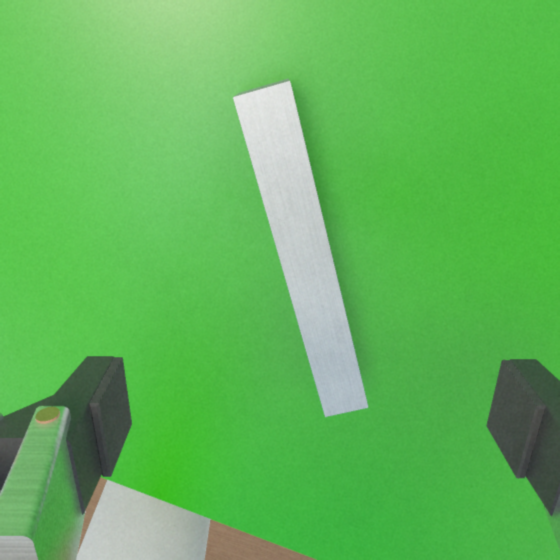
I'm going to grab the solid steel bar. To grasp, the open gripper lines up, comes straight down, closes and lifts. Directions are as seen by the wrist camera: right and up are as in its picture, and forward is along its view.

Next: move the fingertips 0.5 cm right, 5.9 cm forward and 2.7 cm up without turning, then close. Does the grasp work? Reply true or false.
false

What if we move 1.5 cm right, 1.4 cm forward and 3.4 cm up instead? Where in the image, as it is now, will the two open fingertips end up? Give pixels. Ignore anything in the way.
(193, 262) and (522, 265)

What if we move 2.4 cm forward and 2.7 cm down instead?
(152, 458) and (459, 460)
